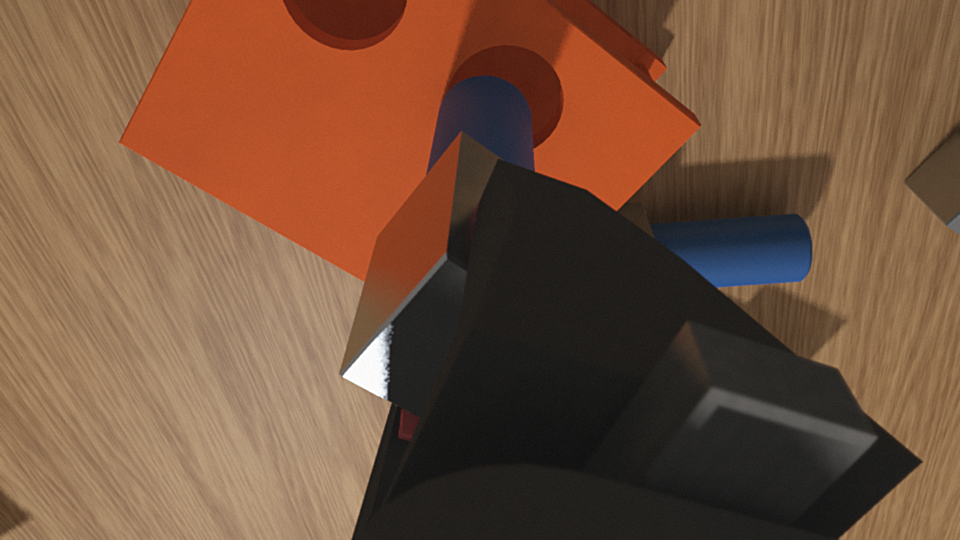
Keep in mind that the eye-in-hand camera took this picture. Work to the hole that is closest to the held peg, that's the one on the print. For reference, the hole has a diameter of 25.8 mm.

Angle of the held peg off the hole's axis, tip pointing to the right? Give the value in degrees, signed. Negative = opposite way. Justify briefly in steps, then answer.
Tip at [484, 118]
30 mm back along its center line: [480, 182]
If it were straight, that would be at [485, 183]
The difference has a component of 4.9 px to the left
At about 5.31 px/mm, that's 4.9 / 5.31 = 0.9 mm
Its rear end leans asin(0.9 / 30) = 2° that way, so its tip points to the right
Answer: 2
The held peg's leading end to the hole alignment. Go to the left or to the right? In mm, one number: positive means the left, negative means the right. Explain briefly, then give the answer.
Tip at [484, 118], hole at [505, 103]
Gap along the axis ≈ 0.4 mm
Pushed straight in, it lands at [484, 117]
Its miss has a component of 21.0 px to the left
Scale that way ≈ 4.52 px/mm
Offset = 21.0 / 4.52 = 4.6 mm
Answer: -4.6
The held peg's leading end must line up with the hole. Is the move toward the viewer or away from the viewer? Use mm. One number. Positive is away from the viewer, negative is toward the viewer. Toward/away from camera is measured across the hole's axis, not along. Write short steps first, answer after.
Tip at [484, 118], hole at [505, 103]
Gap along the axis ≈ 0.4 mm
Pushed straight in, it lands at [484, 117]
Its miss has a component of 13.6 px away from the viewer
Scale that way ≈ 4.26 px/mm
Offset = 13.6 / 4.26 = 3.2 mm
Answer: -3.2
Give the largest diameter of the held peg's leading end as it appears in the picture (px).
82
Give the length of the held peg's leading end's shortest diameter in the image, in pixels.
76
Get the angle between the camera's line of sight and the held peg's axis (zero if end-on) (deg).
23
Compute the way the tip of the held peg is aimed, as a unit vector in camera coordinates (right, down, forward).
[0.03, -0.57, 0.82]
